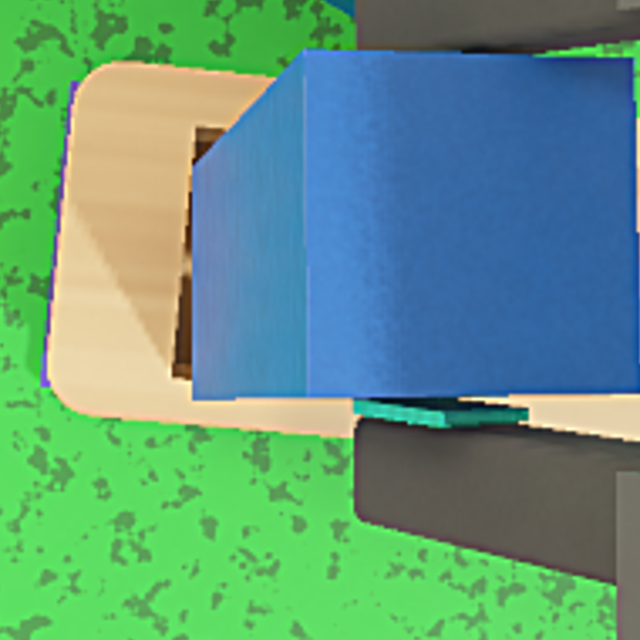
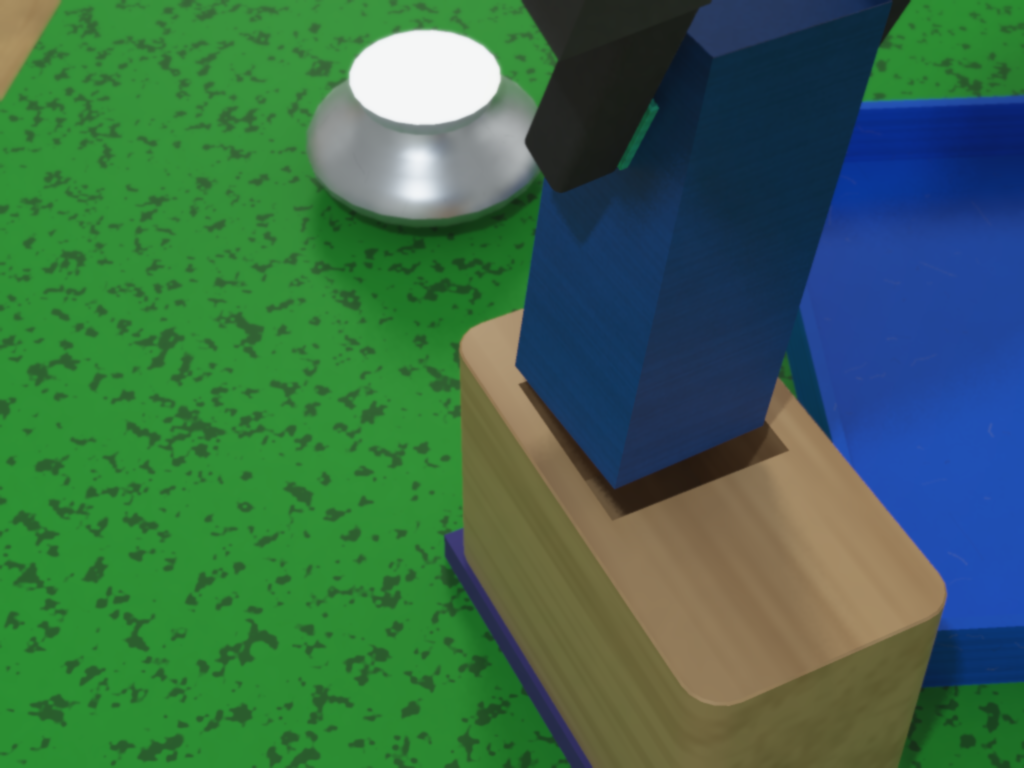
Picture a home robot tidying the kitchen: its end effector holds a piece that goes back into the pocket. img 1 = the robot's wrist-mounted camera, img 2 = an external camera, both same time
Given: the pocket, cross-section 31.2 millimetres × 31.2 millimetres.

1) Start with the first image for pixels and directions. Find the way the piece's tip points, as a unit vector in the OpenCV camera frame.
[-0.19, 0.10, 0.98]
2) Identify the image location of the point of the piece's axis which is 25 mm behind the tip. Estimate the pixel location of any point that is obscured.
x=346, y=269
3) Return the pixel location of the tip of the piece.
x=306, y=283
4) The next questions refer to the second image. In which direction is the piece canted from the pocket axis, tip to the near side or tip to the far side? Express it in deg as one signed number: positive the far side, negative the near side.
-1
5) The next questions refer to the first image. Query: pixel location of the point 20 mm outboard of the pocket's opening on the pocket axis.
x=330, y=266
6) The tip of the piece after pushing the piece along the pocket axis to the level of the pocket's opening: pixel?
x=301, y=282
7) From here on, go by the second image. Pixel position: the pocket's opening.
x=651, y=416
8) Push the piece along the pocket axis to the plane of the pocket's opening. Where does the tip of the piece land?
x=636, y=418
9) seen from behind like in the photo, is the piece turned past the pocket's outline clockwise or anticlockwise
anticlockwise
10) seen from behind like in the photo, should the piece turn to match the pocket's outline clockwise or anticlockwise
clockwise
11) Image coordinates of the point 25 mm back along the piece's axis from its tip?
x=664, y=280
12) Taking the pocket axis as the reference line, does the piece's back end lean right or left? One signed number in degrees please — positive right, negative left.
6
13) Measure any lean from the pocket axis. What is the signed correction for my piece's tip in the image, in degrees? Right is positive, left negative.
6°
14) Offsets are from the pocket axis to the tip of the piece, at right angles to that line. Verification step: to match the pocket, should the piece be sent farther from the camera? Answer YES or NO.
YES
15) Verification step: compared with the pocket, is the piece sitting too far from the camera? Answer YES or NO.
NO
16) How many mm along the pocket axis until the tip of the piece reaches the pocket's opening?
5 mm
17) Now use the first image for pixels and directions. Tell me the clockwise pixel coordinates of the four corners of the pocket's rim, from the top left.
x=195, y=125, x=443, y=152, x=420, y=400, x=171, y=378
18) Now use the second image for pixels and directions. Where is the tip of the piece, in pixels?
x=638, y=396
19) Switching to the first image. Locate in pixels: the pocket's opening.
x=308, y=264
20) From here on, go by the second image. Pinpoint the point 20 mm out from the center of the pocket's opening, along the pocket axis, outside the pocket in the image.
x=659, y=327
